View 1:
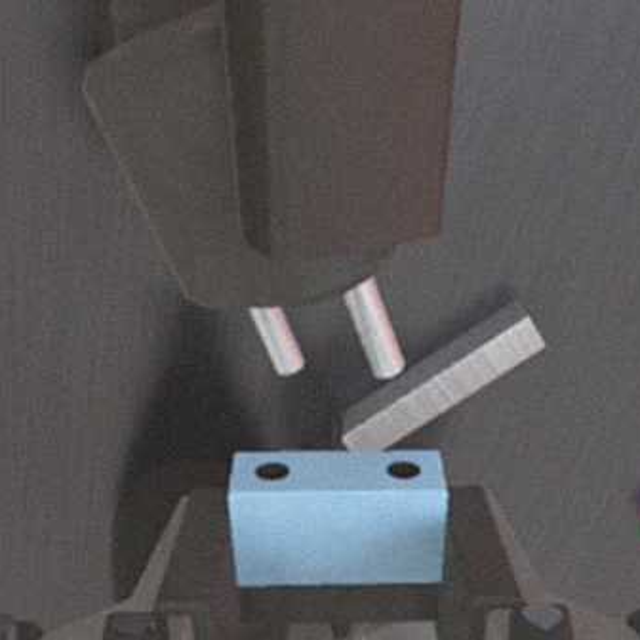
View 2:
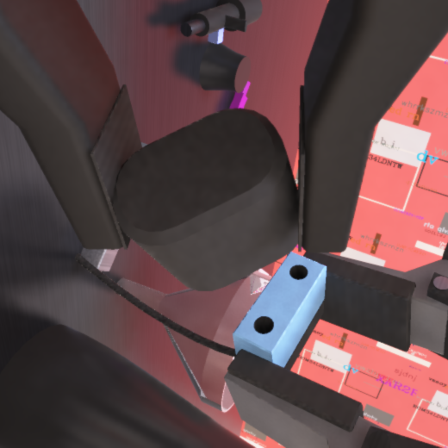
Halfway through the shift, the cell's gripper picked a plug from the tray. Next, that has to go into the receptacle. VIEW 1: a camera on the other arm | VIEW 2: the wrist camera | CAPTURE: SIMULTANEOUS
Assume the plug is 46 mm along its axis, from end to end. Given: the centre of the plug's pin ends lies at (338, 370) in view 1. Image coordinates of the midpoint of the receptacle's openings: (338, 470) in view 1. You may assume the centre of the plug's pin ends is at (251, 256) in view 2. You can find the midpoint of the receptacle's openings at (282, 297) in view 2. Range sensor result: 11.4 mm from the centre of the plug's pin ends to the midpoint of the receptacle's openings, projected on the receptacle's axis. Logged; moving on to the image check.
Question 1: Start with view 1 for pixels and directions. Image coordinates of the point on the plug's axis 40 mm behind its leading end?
(217, 76)
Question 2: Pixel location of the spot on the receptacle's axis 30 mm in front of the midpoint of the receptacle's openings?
(334, 262)
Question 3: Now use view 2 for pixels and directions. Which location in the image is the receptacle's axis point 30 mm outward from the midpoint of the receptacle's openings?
(279, 221)
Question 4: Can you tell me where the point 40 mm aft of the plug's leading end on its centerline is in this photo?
(204, 183)
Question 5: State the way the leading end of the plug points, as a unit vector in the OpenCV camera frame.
[0.18, 0.47, 0.86]
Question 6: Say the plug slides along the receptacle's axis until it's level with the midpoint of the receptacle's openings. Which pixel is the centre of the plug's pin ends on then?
(254, 283)
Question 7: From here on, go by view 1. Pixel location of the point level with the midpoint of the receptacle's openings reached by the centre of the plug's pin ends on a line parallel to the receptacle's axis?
(339, 439)
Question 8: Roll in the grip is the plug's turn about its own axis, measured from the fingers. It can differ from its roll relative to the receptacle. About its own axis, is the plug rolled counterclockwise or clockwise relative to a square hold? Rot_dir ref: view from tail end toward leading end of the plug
counterclockwise
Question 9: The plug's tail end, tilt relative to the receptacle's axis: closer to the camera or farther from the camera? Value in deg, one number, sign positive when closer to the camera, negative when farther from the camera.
1
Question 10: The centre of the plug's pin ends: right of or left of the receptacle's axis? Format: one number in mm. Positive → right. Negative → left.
0.3
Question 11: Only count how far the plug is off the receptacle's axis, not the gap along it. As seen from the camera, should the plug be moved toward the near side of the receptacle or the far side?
near
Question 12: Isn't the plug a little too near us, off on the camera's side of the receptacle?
No
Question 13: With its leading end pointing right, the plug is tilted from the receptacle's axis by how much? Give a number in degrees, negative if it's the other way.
20
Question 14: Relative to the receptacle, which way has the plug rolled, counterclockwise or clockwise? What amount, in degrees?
clockwise, 37 degrees
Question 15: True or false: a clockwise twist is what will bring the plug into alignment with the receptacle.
False
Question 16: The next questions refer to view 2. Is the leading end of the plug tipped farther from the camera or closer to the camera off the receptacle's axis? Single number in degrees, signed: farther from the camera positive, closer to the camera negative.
18
